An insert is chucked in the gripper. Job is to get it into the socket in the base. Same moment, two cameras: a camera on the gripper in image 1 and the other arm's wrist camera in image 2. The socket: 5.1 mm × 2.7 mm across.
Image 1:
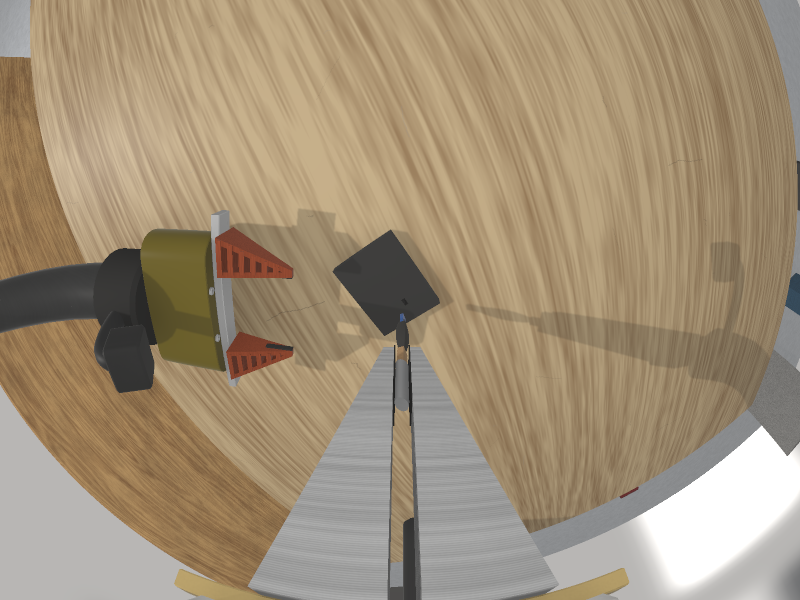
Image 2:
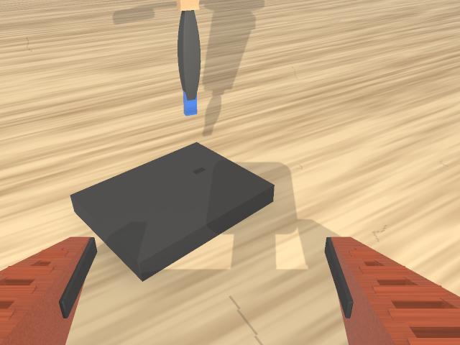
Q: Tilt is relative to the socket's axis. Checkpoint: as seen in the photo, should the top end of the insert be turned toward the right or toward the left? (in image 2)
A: left

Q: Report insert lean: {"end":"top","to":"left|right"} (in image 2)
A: {"end":"top","to":"right"}

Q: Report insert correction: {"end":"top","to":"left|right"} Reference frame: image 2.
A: {"end":"top","to":"left"}

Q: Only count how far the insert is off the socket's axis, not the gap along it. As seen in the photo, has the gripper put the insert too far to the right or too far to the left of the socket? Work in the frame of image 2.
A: It has put it too far to the left.

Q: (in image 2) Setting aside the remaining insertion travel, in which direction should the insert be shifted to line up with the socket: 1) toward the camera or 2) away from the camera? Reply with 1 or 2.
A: 2

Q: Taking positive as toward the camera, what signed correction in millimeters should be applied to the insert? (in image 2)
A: -1.7 mm
